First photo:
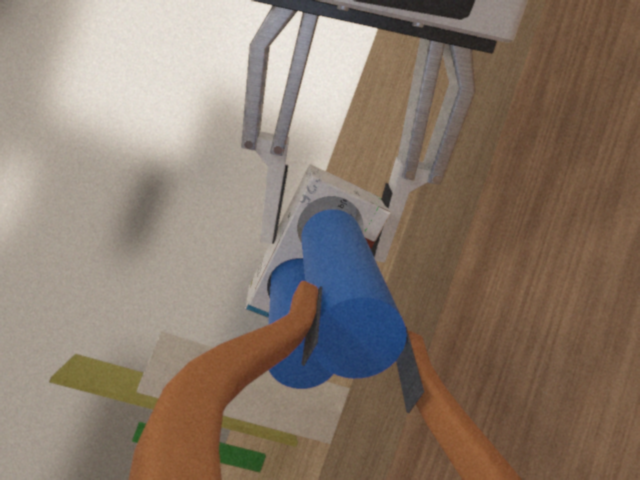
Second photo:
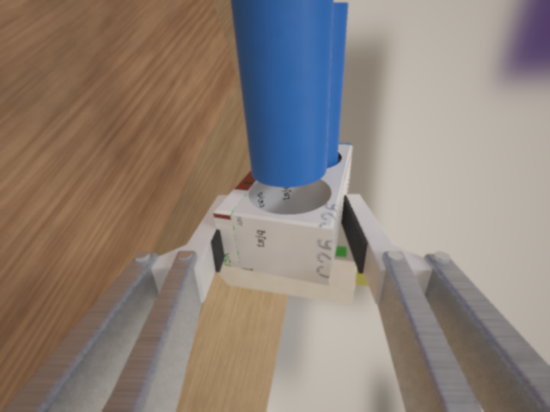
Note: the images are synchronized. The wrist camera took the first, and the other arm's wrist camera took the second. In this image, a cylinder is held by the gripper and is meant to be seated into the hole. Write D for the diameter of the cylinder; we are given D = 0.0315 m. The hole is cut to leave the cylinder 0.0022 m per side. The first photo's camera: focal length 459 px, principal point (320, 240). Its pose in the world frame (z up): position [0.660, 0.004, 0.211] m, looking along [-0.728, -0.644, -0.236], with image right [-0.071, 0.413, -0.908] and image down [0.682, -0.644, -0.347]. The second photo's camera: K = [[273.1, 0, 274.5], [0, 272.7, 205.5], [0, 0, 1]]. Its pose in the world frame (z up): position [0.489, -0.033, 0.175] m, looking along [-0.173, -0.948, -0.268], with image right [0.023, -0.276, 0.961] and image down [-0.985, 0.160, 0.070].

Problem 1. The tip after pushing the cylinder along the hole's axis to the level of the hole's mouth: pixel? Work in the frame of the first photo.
(329, 231)

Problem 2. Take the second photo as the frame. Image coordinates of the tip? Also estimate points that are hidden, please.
(288, 169)

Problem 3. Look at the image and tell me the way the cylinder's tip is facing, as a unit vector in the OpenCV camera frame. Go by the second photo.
[0.06, 0.84, 0.54]

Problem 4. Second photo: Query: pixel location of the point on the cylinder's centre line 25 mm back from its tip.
(286, 108)

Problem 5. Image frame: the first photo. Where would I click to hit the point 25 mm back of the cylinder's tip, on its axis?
(336, 257)

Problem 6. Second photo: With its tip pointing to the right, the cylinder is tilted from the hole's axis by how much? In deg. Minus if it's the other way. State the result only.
0.2

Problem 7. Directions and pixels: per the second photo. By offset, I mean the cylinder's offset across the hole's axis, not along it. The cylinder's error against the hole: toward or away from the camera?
Away

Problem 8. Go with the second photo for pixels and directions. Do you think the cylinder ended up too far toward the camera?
No

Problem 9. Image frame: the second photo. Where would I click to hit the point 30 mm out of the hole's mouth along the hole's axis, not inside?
(287, 121)

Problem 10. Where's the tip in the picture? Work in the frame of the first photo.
(331, 238)

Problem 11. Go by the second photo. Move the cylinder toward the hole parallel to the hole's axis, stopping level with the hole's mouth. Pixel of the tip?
(289, 189)

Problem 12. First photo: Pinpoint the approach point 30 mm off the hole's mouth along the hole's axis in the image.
(336, 249)

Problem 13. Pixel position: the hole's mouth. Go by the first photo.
(330, 228)

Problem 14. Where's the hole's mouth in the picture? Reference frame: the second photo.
(289, 191)

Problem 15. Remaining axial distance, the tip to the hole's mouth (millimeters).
9.6 mm
